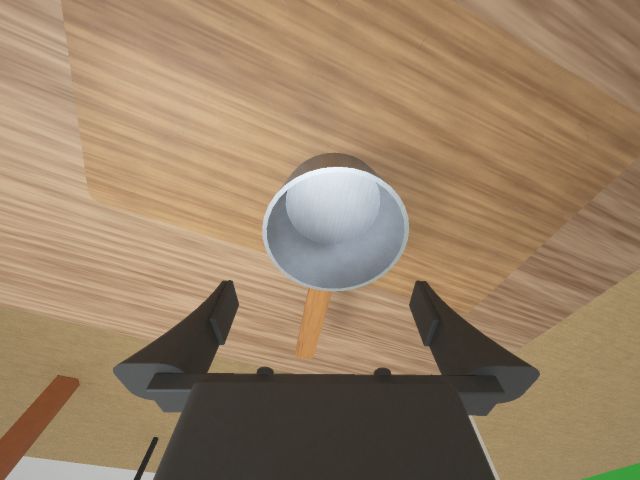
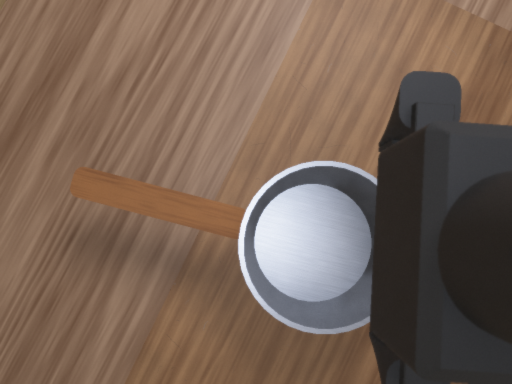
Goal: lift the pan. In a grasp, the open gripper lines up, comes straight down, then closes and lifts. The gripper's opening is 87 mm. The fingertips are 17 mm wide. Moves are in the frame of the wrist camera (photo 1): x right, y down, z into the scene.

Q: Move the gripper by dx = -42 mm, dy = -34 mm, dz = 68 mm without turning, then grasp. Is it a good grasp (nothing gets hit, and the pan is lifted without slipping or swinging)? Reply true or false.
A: false

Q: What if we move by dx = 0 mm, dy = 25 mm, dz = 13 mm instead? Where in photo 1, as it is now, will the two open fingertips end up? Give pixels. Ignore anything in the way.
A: [244, 332] and [402, 333]

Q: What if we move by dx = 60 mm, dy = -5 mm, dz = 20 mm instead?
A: [351, 276] and [502, 277]
